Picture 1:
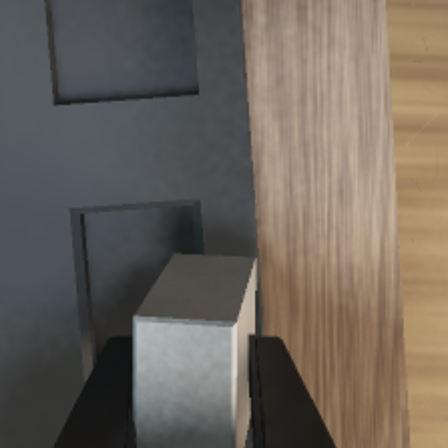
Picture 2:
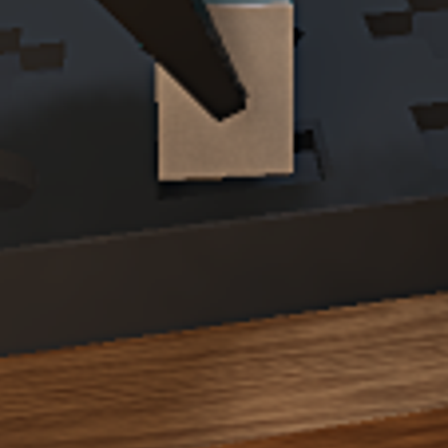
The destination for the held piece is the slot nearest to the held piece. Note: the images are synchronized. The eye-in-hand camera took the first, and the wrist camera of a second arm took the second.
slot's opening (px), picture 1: (141, 291)
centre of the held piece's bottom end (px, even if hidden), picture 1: (214, 320)
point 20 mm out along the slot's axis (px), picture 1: (134, 336)
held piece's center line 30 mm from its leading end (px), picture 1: (187, 396)
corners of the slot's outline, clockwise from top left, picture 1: (78, 216), (192, 207), (204, 366), (92, 374)
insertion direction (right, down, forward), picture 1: [0.00, -0.08, 1.00]
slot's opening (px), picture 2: (242, 157)
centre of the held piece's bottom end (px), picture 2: (226, 163)
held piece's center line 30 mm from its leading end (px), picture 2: (225, 8)
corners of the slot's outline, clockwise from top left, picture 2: (162, 139), (312, 122), (326, 175), (165, 195)
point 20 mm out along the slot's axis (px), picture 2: (238, 66)
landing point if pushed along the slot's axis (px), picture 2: (227, 195)
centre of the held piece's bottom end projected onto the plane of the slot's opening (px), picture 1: (213, 306)
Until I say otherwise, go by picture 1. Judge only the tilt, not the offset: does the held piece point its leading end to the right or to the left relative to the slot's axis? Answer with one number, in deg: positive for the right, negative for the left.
9.3
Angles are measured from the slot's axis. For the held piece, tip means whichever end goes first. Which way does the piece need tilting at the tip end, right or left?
Left
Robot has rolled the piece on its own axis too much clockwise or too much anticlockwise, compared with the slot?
clockwise
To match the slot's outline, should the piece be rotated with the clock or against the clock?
against
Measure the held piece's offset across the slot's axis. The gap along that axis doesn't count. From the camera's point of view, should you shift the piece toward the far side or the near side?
The near side
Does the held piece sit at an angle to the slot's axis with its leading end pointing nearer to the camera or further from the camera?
further
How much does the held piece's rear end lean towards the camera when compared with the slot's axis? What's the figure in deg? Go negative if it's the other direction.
1.6
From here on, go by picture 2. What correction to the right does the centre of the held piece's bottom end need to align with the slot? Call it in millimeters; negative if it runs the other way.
3.1
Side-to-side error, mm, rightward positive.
-3.1 mm
